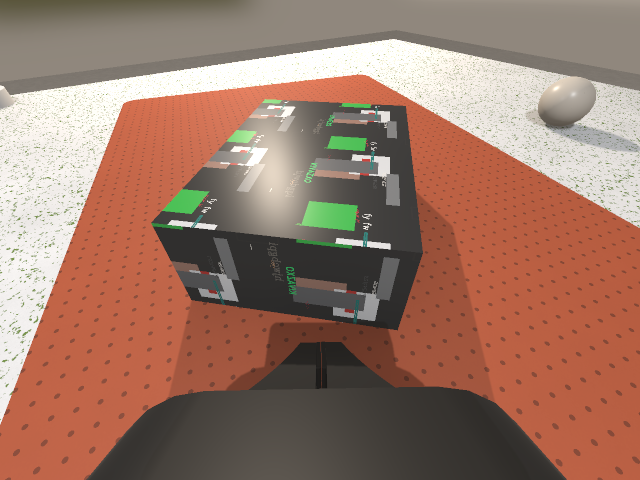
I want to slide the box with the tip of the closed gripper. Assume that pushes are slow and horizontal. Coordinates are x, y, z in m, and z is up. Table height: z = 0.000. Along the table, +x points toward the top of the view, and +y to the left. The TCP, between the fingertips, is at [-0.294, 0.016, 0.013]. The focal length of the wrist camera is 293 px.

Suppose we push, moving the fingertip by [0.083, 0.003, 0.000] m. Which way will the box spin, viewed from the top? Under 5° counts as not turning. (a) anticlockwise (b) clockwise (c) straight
c
